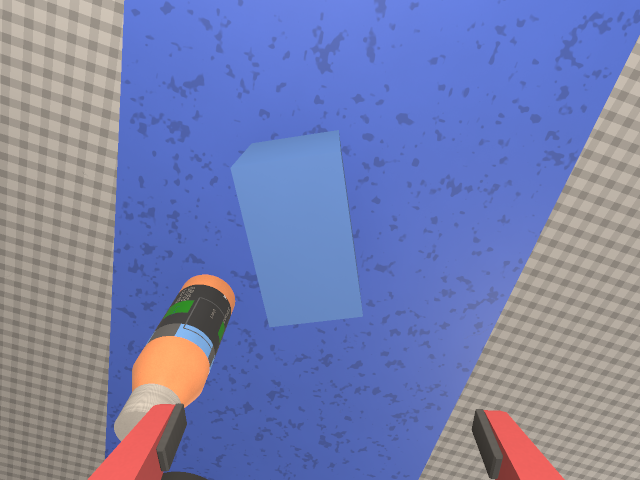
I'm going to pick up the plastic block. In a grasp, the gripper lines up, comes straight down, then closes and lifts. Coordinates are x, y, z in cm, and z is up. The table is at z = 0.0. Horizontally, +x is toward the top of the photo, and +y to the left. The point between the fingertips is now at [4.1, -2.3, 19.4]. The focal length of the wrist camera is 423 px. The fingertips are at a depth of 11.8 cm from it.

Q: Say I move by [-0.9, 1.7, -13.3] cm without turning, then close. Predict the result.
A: It's held firmly, and lifts cleanly.

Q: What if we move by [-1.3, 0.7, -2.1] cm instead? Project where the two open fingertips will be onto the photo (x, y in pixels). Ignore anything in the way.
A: [188, 392] and [425, 396]

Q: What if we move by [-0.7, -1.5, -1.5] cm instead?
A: [250, 393] and [503, 398]

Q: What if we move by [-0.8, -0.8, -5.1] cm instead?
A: [249, 328] and [451, 331]

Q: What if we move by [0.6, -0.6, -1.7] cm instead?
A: [220, 357] and [480, 361]
